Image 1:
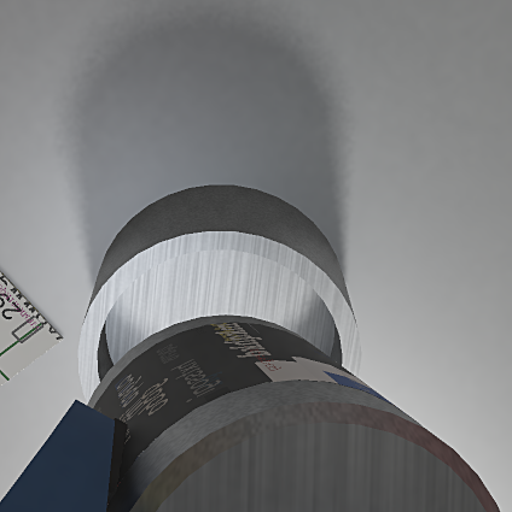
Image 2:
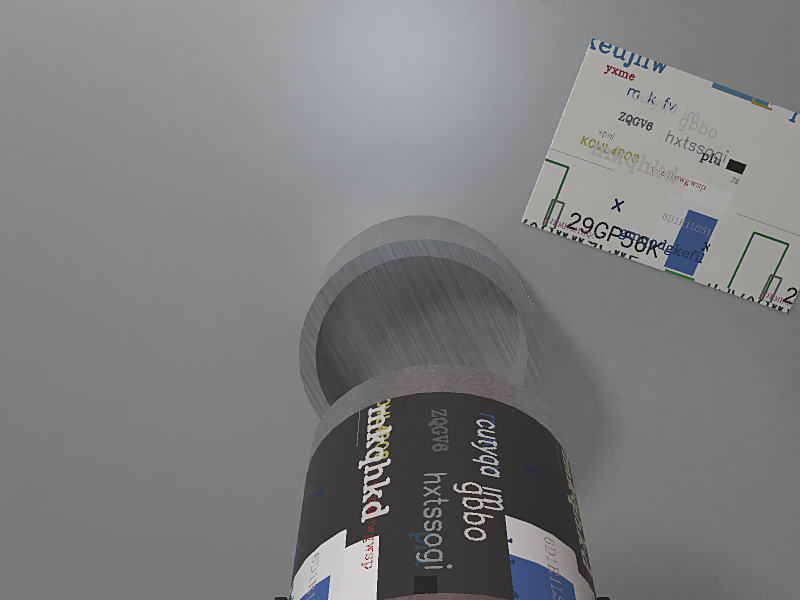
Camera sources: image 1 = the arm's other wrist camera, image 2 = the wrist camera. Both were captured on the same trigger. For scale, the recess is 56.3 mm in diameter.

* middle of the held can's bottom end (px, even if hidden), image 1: (219, 459)
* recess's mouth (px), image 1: (219, 363)
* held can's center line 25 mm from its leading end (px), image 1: (247, 506)
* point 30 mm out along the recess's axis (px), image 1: (218, 434)
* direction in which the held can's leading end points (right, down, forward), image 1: [-0.18, -0.02, 0.98]
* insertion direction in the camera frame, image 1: [0.00, -0.29, 0.96]
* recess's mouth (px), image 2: (421, 359)
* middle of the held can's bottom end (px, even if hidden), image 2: (437, 456)
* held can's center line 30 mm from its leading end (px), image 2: (441, 573)
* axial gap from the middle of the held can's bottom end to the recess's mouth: 47.0 mm
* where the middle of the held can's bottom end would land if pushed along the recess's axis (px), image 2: (431, 375)
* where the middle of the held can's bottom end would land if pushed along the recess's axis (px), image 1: (221, 342)

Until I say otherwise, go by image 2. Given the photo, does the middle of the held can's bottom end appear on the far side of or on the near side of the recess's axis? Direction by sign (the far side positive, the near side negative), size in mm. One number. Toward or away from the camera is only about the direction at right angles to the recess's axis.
4.9

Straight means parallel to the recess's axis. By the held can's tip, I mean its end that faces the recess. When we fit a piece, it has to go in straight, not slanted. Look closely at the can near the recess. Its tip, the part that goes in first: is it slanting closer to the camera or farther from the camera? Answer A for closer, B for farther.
A

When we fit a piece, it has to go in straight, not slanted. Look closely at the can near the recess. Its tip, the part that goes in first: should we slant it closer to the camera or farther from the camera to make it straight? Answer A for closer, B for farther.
B

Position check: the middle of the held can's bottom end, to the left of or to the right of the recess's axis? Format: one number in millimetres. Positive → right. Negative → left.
2.3

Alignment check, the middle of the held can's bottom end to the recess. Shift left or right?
left

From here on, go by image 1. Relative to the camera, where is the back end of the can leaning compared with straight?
Toward the camera
